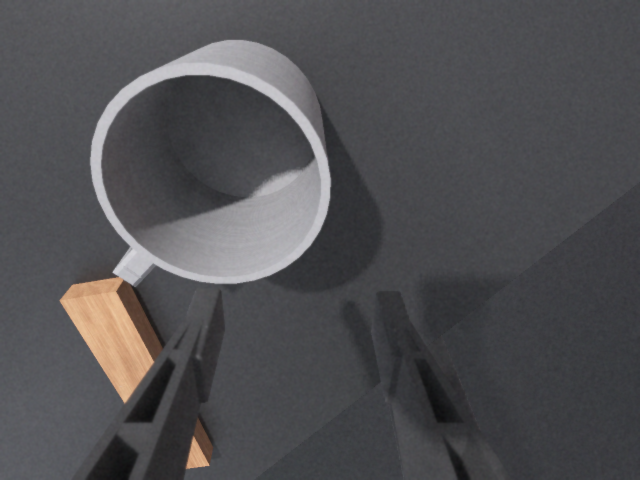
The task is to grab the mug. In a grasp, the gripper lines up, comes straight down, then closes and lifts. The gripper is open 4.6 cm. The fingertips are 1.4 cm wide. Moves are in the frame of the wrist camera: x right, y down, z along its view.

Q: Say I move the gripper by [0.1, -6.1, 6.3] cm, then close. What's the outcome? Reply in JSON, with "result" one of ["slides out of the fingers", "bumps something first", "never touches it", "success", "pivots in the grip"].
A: {"result": "success"}
